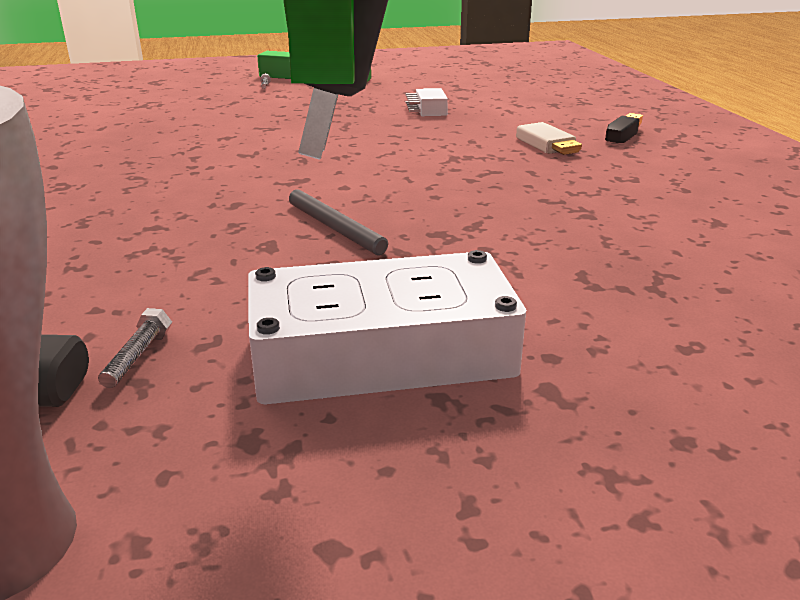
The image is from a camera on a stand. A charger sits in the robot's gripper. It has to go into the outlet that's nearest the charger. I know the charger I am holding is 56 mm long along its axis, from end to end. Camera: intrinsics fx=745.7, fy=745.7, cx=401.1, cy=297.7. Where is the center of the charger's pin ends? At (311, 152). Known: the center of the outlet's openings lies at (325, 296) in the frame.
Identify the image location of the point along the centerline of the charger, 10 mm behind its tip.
(320, 117)

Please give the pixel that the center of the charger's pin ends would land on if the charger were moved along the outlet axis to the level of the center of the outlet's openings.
(320, 293)

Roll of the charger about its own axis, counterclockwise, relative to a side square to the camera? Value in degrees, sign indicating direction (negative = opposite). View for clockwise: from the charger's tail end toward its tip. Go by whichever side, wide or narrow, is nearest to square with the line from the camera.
-2

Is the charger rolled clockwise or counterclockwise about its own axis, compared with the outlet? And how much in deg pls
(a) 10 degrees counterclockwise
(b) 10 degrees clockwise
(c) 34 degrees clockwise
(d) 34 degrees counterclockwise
b

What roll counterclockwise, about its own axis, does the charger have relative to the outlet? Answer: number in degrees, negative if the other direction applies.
-10

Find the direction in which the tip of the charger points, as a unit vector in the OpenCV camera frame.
[-0.28, 0.90, 0.34]

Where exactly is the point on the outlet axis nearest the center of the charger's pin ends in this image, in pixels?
(317, 154)

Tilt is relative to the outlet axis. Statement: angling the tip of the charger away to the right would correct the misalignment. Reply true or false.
true

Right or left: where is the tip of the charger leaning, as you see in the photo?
left

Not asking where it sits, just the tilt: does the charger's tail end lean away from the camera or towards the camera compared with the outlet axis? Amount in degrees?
7 degrees away

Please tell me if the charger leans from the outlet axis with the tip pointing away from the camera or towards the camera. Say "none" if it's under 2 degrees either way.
towards

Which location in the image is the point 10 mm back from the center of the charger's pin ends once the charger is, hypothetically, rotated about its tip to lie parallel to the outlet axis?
(309, 116)

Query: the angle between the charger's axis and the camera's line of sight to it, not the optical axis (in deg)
79

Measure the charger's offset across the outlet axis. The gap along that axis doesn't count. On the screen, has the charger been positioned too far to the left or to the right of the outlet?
It has been positioned too far to the left.

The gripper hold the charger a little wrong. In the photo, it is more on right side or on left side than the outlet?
Left side
